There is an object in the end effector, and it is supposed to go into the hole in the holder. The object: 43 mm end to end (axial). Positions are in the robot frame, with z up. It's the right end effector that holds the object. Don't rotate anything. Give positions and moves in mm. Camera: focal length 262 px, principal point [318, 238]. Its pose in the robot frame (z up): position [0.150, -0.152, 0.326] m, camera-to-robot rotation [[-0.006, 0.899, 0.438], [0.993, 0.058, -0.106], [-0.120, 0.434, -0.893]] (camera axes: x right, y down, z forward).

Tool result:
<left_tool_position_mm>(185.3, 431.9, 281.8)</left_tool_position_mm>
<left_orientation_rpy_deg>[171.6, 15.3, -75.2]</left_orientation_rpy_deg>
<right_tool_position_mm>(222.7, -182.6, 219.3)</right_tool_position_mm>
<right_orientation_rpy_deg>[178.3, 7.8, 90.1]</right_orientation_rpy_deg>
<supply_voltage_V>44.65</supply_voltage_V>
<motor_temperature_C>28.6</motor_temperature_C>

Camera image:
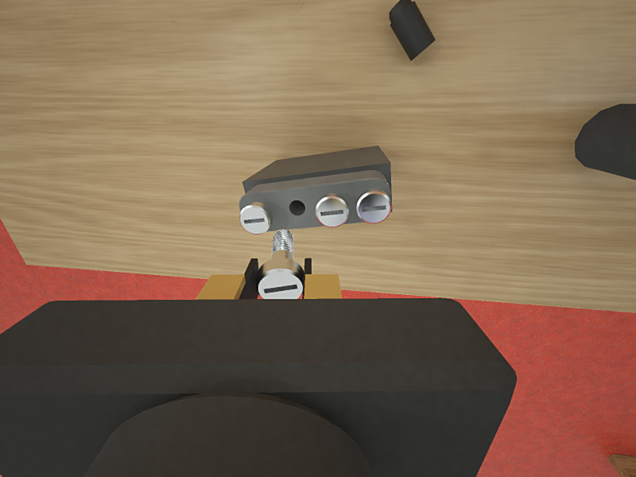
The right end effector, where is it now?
(222.7, -182.6, 219.3)
